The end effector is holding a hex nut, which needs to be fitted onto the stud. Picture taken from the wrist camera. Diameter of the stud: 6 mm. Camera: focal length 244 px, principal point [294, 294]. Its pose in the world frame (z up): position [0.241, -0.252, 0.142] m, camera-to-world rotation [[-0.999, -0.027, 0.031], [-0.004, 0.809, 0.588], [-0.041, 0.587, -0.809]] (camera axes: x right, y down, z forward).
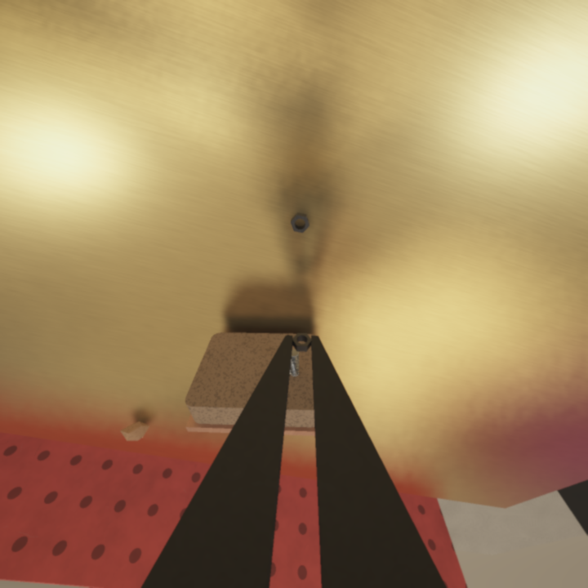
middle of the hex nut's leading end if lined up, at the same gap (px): [293, 345]
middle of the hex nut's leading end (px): [301, 345]

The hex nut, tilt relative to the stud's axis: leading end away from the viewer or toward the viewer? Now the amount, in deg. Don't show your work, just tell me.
away, 2 deg

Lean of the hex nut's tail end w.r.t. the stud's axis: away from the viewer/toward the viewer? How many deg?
toward, 2 deg

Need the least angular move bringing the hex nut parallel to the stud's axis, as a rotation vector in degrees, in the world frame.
[2, 0, 2]
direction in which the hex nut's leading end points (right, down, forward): [-0.02, 0.79, 0.61]
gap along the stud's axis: 6.5 mm

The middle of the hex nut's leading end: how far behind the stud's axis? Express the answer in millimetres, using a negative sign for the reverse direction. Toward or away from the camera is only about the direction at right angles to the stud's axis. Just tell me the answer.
-0.2
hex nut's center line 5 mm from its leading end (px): [302, 339]

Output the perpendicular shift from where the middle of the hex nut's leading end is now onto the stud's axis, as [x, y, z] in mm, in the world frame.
[4.6, 0.1, 0.0]
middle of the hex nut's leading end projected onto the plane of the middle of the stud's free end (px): [301, 352]

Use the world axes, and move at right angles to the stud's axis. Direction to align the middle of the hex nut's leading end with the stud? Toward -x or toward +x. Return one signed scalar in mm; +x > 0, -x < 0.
4.6
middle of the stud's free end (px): [294, 352]

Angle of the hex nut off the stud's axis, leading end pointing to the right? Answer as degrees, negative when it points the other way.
-2

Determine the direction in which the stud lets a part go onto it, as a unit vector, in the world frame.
[-0.02, 1.00, 0.00]
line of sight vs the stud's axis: 41 deg
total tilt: 3 deg
